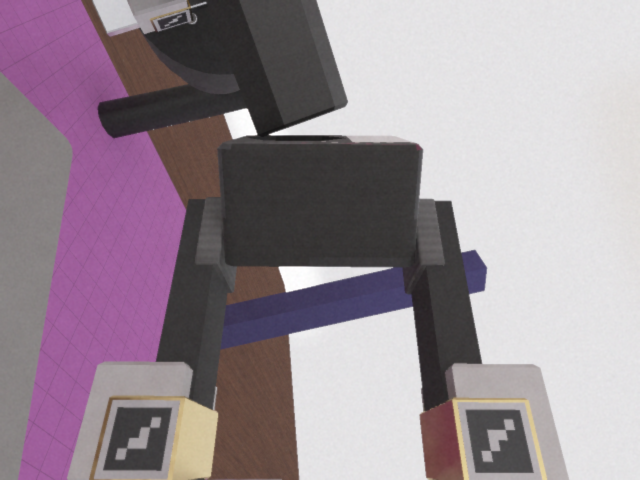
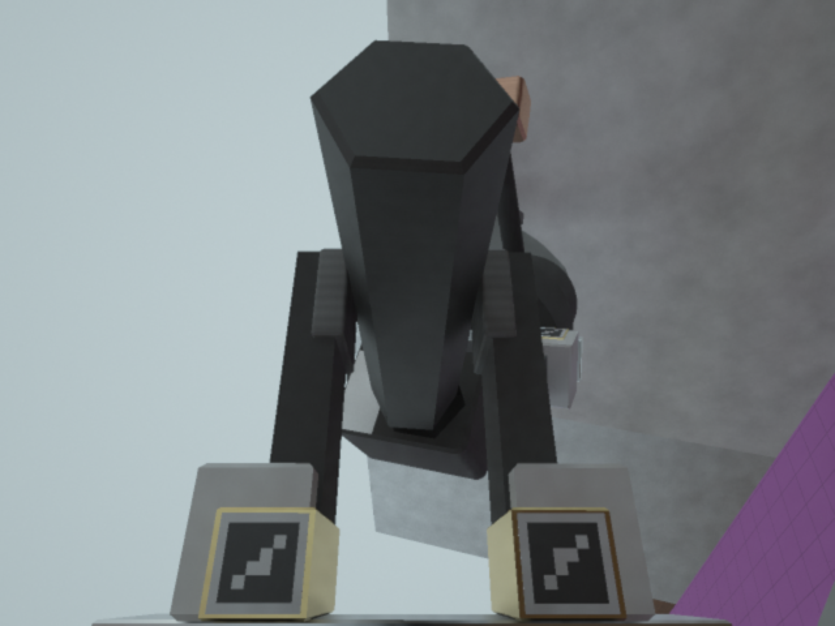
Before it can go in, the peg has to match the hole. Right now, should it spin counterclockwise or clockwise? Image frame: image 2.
clockwise
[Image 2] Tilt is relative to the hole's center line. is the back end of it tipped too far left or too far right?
right
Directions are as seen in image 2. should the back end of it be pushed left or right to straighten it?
left
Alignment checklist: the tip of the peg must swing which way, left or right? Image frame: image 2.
right
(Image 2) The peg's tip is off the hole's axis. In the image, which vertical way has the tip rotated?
Up
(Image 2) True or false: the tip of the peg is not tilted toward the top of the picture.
False
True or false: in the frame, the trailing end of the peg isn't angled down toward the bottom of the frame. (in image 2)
False
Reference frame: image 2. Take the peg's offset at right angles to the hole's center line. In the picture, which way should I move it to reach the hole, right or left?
right
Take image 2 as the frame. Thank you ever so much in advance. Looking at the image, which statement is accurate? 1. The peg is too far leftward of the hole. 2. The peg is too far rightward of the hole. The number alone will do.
1
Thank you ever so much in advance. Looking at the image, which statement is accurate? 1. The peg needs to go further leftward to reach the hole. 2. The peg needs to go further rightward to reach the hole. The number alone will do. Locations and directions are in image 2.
2
